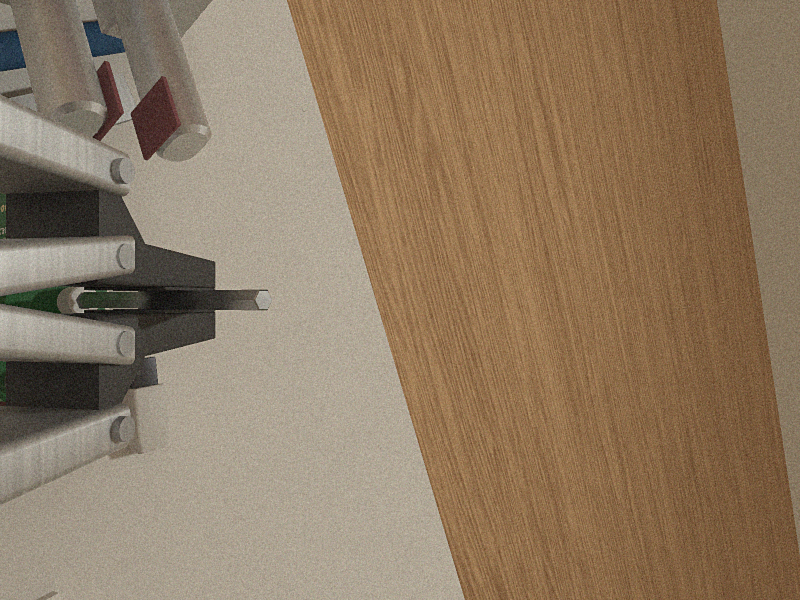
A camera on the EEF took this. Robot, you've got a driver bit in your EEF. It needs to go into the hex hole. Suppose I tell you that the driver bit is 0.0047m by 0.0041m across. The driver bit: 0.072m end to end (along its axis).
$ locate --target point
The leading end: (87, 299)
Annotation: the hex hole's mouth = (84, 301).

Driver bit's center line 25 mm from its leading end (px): (137, 299)
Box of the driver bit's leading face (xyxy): [79, 292, 95, 307]
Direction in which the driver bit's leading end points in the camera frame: [-0.76, 0.00, 0.65]
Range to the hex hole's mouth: 20.5 cm
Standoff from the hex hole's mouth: 3 mm
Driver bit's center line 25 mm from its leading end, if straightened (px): (139, 294)
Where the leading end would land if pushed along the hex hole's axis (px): (81, 300)

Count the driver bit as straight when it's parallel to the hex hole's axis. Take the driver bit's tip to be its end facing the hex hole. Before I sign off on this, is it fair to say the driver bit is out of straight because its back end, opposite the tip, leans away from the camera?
No

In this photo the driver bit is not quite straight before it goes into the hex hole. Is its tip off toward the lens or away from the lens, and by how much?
Away from the lens, 2°

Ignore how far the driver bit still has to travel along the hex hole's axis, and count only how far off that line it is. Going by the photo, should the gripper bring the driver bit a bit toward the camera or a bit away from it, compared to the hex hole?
A bit away from the camera, 1 mm.

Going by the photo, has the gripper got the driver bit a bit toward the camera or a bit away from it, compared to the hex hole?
A bit toward the camera, 1 mm.

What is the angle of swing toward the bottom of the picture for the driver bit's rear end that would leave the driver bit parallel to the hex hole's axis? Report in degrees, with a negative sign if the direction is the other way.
-3
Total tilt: 3°
